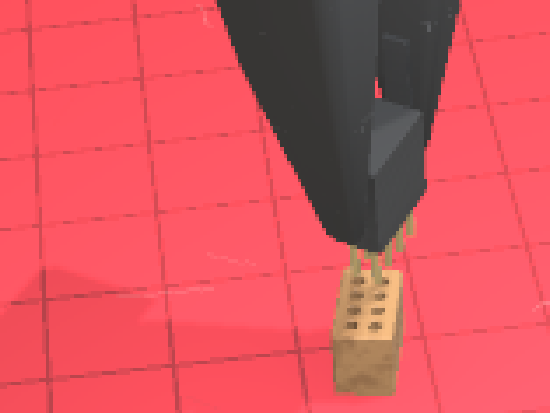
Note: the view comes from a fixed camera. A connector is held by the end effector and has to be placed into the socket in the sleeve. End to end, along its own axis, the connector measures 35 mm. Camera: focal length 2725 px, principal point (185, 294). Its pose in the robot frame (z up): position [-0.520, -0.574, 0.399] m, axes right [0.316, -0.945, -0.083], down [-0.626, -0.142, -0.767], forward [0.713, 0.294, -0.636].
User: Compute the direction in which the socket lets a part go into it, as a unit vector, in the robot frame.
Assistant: [0.00, 0.00, -1.00]
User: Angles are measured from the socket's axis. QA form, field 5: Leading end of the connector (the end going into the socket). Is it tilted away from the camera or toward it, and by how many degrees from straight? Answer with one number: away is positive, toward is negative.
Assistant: 7°
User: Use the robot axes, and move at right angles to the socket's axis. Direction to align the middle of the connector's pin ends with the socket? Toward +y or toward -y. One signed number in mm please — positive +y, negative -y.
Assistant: 3.5
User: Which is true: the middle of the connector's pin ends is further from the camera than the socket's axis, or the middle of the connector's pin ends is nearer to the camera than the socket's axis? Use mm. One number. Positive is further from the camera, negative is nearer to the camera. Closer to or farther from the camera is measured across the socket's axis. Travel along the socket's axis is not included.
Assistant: 1.4
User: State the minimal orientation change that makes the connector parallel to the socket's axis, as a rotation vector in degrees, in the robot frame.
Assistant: [-1, 7, 0]
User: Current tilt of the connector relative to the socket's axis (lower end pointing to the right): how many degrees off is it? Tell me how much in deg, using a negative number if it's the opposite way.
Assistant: 1
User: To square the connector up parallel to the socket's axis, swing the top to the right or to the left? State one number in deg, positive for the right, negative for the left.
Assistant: 1
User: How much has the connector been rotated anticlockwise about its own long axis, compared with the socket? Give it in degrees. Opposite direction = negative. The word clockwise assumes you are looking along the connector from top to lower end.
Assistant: -23
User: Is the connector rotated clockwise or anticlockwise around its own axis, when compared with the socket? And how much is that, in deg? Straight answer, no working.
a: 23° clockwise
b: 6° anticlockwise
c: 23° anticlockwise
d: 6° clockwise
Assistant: a
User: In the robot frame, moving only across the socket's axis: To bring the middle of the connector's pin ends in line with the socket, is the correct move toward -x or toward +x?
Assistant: -x
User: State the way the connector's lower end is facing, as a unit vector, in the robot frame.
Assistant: [0.12, 0.01, -0.99]
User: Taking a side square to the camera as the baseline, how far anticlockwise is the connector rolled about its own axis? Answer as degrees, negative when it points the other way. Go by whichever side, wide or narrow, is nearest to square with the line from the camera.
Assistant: -31
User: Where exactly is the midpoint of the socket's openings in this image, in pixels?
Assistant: (366, 302)
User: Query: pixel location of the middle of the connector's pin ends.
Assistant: (383, 253)
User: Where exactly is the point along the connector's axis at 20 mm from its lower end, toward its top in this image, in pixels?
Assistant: (378, 186)
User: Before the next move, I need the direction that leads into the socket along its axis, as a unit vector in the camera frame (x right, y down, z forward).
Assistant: [0.08, 0.77, 0.64]
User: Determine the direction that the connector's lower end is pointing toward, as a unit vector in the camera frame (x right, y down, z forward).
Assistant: [0.11, 0.69, 0.72]
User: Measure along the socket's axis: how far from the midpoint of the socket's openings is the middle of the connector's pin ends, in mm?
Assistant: 12.4 mm
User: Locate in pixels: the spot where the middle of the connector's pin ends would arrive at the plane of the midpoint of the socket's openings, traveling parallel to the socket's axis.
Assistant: (385, 297)
